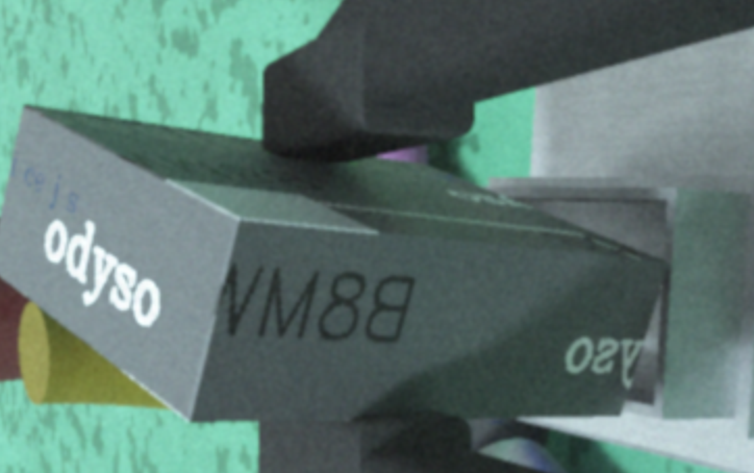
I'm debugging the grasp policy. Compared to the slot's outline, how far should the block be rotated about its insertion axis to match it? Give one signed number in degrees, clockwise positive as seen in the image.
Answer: -14.8°
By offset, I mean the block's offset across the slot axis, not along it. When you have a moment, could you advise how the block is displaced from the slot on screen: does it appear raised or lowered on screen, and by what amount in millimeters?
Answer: Raised, 1 mm
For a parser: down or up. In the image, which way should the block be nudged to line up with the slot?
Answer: down
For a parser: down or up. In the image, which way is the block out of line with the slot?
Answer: up
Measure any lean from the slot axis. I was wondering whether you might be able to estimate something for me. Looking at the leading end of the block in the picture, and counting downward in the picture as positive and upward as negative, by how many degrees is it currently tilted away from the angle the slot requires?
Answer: +1.6°
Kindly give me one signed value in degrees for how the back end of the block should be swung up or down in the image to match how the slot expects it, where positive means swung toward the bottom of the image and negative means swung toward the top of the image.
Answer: +1.6°
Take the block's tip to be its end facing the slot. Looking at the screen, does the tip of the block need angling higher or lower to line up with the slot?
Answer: Higher
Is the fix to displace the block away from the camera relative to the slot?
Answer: Yes
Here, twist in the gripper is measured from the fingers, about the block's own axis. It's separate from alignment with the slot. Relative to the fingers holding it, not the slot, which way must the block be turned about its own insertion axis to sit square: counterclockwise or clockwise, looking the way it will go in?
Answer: Counterclockwise
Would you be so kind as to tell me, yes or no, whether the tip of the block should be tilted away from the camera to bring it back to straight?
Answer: No
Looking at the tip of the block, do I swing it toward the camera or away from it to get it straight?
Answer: Toward
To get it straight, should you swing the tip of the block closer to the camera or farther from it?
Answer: closer
